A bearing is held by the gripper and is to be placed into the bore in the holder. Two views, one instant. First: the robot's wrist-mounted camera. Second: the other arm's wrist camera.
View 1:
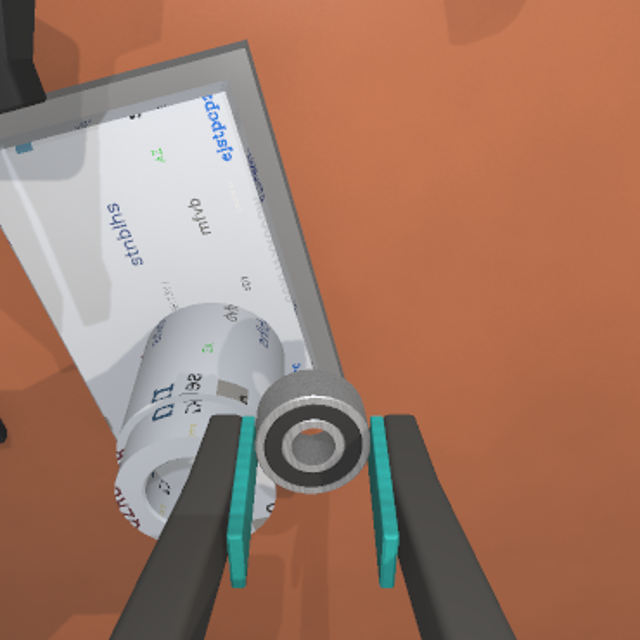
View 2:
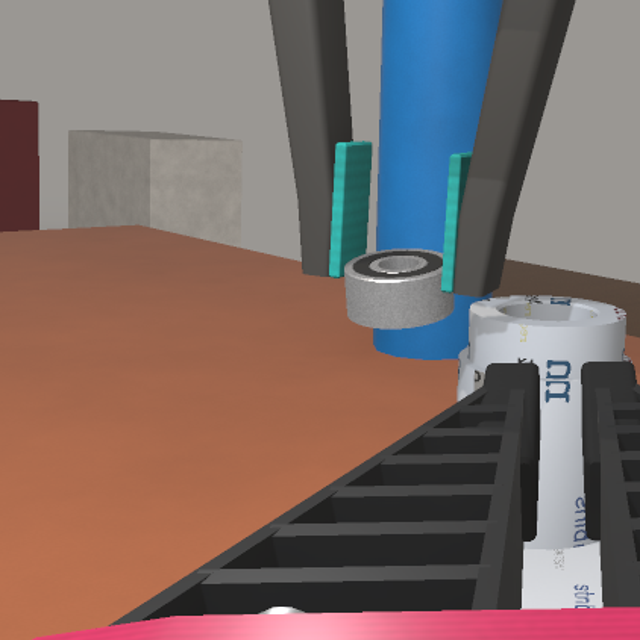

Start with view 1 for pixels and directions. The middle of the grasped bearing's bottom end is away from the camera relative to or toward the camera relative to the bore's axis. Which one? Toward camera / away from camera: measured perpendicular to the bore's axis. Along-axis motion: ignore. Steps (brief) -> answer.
View 1: leading end at (310, 417), bore at (195, 495)
View 2: leading end at (401, 309), bore at (548, 310)
Let g be the gap along the axis, d the offset away from view 1's camera, and s the offset to the right in view 1
s ≈ 23.1 mm
In view 1 it looks -16.9 mm out along the axis: 0.76 g + 0.65 d - 0.06 s = -16.9
In view 2 it looks -1.3 mm out along the axis: 0.98 g + 0.18 d + 0.06 s = -1.3
Solving: g = 2.1 mm, d = -26.3 mm
Final answer: Toward
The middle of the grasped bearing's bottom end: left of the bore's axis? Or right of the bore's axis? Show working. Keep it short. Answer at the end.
Leading end at (310, 417), bore at (195, 495)
Gap along the axis ≈ 2.0 mm
Pushed straight in, it lands at (310, 410)
Its miss has a component of 109.1 px right
Scale that way ≈ 4.72 px/mm
Offset = 109.1 / 4.72 = 23.1 mm
Final answer: Right
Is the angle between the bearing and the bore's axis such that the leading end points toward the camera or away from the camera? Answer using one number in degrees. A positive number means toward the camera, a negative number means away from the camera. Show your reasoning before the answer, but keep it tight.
If it were straight, the bearing would be seen about 43° from end-on
It's seen about 33° from end-on
Its rear end leans 43 - 33 = 10° toward the camera, so its leading end points away from the camera
Final answer: -10
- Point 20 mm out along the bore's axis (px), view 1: (184, 577)
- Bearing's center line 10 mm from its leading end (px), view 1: (313, 446)
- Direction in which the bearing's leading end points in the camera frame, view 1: [-0.05, -0.34, 0.94]
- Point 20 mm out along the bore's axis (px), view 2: (552, 222)
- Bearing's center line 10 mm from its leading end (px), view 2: (398, 263)
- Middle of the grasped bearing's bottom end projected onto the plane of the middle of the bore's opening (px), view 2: (400, 319)
